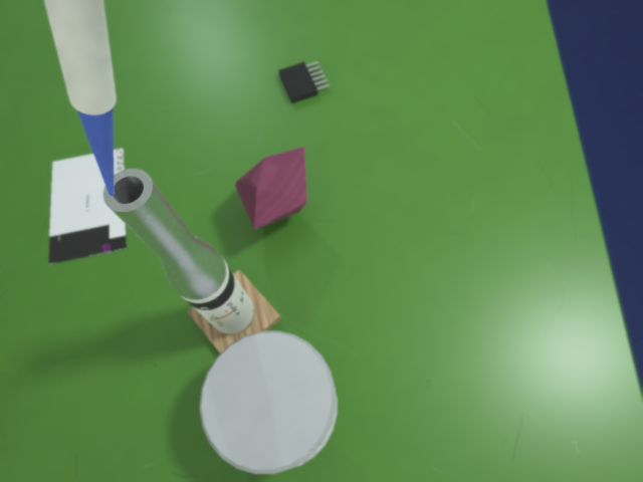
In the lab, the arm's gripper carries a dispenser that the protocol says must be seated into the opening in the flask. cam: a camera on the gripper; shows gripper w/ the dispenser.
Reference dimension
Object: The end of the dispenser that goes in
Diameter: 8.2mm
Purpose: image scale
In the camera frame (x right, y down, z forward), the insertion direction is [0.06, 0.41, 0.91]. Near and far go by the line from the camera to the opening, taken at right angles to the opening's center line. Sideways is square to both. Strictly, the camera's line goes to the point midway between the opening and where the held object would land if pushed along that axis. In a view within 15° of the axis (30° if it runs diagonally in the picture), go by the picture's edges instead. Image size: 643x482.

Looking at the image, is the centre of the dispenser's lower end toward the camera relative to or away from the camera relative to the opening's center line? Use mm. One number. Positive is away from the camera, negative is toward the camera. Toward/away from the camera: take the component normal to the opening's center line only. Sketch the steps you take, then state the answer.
Tip at (111, 193), opening at (127, 189)
Gap along the axis ≈ 10.6 mm
Pushed straight in, it lands at (126, 209)
Its miss has a component of 14.9 px toward the camera
Scale that way ≈ 2.5 px/mm
Offset = 14.9 / 2.5 = 6.0 mm
Answer: -6.0
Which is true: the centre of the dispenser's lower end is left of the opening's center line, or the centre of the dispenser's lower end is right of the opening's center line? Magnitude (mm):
Left, 4.6 mm
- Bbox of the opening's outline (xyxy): [112, 176, 143, 203]
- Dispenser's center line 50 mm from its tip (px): (89, 80)
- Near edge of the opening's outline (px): (136, 199)
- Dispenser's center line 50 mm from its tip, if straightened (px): (3, 76)
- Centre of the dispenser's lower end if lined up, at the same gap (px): (113, 172)
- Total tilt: 20°
